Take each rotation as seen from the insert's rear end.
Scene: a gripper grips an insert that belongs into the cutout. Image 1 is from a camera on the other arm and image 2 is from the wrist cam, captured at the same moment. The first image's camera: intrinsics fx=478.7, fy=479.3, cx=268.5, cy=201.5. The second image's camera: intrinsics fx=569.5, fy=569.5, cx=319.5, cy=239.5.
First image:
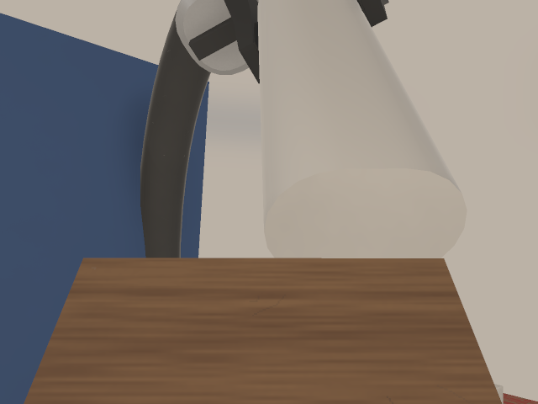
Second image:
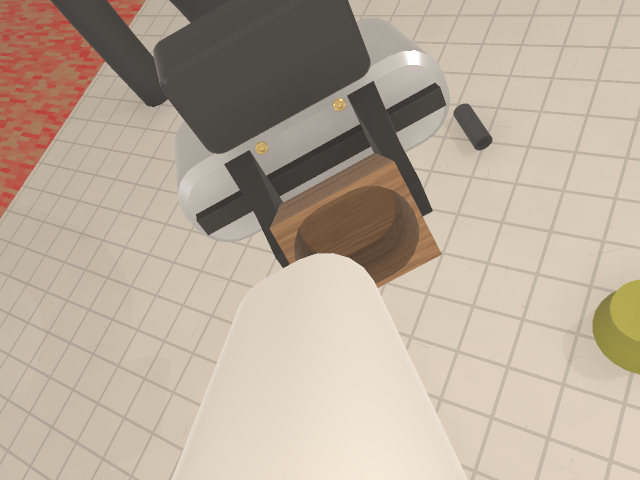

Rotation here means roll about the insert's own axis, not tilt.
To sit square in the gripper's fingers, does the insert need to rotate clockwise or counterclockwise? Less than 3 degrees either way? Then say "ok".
Clockwise
